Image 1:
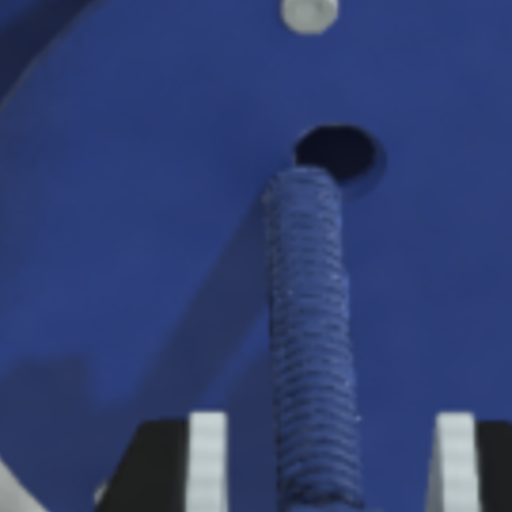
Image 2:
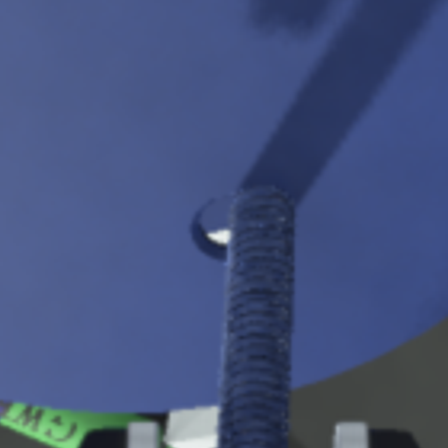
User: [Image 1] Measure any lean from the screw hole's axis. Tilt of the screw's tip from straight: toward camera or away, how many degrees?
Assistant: Away, 2°
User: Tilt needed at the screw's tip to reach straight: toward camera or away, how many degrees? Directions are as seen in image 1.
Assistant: Toward, 2°
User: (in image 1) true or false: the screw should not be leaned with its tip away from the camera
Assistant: true
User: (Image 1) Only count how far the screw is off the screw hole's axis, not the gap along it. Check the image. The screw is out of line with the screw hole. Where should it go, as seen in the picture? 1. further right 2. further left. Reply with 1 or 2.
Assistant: 1
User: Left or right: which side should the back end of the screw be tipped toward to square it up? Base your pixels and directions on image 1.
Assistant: Left
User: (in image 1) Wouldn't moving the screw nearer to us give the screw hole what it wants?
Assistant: Yes
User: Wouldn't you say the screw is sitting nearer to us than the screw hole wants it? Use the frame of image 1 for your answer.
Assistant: No
